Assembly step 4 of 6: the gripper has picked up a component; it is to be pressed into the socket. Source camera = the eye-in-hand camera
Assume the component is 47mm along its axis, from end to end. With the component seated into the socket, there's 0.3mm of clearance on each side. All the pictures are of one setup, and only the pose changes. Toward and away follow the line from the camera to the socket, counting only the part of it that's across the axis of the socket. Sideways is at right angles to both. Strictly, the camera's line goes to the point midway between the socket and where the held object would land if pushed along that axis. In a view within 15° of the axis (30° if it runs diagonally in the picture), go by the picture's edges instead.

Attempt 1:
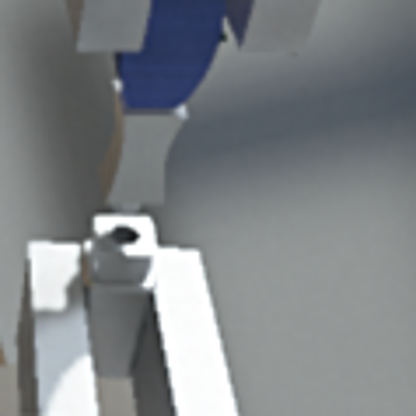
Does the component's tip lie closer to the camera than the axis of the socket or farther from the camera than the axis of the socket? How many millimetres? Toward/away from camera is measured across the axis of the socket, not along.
Farther, 2.1 mm
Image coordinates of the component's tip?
[124, 212]
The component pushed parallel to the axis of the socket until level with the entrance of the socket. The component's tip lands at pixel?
[121, 224]

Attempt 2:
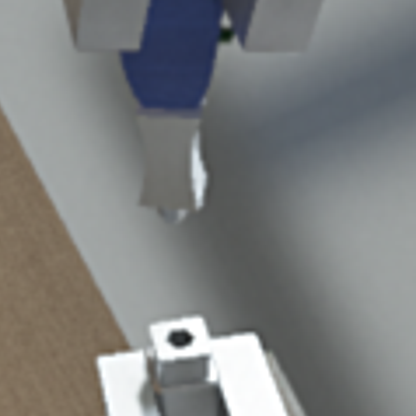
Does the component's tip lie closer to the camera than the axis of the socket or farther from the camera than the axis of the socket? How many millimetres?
Farther, 0.3 mm
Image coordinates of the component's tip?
[172, 218]
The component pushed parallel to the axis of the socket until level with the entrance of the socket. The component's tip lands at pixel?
[180, 337]

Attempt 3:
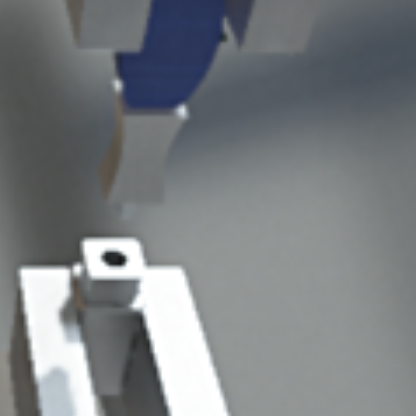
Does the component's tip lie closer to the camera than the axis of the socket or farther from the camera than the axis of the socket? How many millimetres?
0.0 mm
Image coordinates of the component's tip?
[124, 212]
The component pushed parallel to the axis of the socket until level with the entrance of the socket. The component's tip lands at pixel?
[114, 258]

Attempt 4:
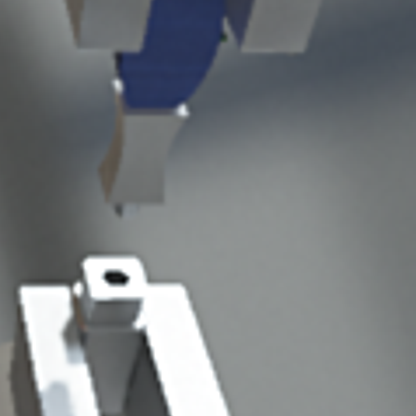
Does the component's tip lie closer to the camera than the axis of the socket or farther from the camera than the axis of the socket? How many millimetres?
Farther, 3.1 mm
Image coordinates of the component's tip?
[125, 212]
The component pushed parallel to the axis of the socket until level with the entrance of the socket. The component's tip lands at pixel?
[113, 263]

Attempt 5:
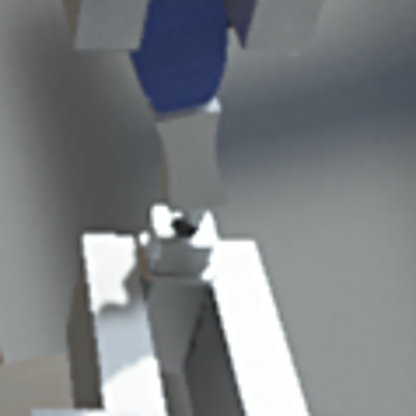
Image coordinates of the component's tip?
[195, 220]
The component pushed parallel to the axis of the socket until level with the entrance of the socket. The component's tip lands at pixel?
[193, 228]

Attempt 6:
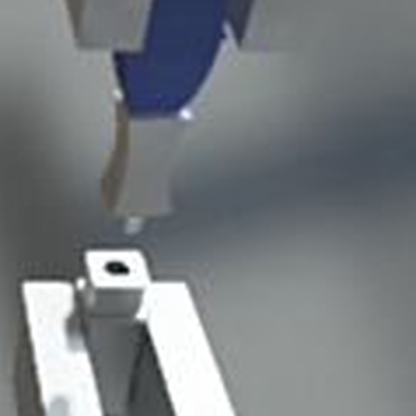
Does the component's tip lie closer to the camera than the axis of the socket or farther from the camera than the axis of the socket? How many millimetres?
Closer, 3.4 mm
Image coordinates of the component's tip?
[128, 227]
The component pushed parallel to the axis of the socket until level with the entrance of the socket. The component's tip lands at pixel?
[118, 282]

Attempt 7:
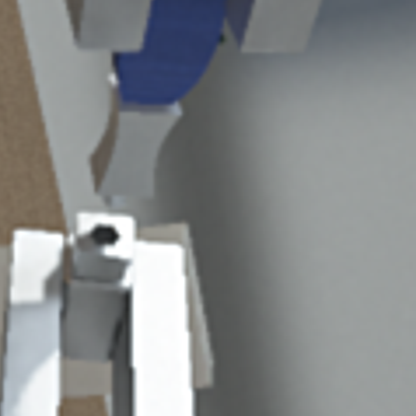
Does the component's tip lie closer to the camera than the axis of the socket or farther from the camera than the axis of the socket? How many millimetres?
Farther, 3.5 mm
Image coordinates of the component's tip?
[113, 202]
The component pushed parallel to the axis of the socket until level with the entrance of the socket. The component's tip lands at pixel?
[109, 218]

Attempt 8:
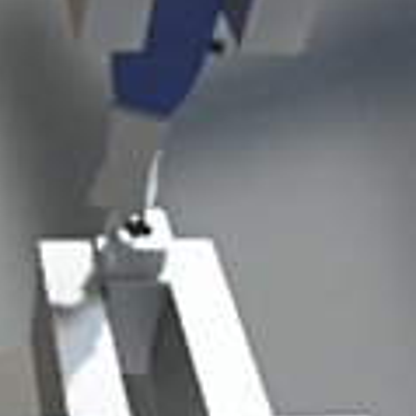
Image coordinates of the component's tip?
[115, 225]
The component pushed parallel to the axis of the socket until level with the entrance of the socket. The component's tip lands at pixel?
[114, 228]
